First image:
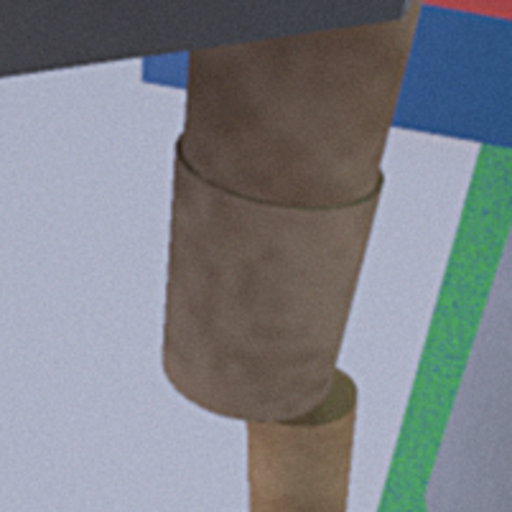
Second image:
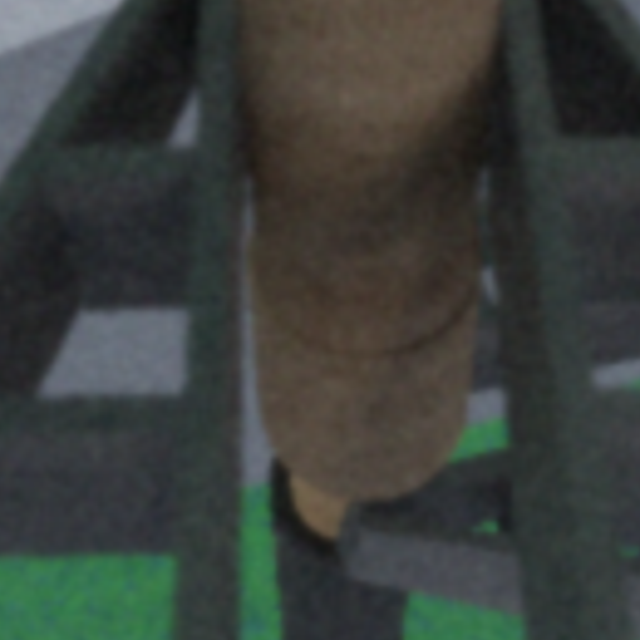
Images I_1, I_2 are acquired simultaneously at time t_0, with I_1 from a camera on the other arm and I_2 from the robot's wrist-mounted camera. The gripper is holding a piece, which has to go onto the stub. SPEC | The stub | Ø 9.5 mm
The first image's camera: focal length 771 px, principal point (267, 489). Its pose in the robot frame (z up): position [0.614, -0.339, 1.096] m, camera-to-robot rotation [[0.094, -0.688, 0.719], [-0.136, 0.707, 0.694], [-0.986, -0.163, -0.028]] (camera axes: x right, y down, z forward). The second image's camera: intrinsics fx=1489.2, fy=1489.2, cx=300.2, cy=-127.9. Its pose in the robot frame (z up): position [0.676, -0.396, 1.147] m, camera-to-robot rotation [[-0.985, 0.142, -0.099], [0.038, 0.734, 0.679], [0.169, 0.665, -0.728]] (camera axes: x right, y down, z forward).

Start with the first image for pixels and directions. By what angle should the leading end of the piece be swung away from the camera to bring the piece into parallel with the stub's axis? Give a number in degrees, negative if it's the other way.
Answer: -2

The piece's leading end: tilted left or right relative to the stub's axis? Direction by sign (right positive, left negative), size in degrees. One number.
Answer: -9

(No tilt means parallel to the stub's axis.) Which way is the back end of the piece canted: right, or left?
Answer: It's canted right.

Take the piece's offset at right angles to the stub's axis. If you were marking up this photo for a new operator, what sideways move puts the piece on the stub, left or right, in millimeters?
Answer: Right, 4.6 mm

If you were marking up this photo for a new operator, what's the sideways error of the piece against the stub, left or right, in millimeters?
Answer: Left, 4.6 mm
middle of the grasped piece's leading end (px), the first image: (247, 368)
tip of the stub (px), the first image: (301, 391)
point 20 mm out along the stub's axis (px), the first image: (311, 148)
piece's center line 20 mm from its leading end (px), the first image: (287, 120)
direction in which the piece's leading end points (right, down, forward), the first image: [-0.15, 0.69, 0.71]
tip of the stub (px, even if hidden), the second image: (350, 345)
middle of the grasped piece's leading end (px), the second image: (362, 399)
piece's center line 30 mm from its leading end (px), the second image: (364, 119)
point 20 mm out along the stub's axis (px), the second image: (354, 216)
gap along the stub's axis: 2.0 mm
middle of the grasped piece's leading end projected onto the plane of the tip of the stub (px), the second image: (362, 410)
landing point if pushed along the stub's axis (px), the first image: (247, 387)
